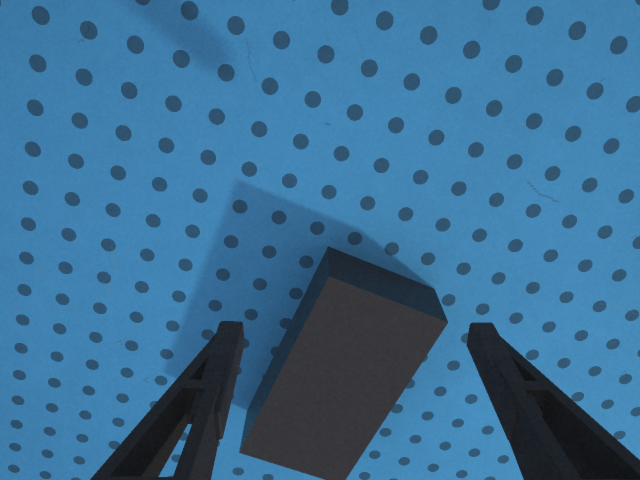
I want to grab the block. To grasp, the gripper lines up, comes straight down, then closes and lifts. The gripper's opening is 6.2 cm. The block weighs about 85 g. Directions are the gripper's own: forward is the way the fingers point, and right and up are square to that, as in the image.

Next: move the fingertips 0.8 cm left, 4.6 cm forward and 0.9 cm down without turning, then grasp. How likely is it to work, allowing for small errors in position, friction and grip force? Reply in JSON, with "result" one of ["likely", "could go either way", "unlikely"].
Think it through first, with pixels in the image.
Open fingertips: (241, 279) and (409, 280)
Their height above the table: 0.9 cm
Way in: a finger hits the block at (418, 311).
Answer: {"result": "unlikely"}

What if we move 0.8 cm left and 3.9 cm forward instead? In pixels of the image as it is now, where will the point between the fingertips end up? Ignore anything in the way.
(327, 267)

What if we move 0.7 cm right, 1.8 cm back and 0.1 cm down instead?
(389, 379)

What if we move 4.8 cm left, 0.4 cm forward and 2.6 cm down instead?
(195, 396)
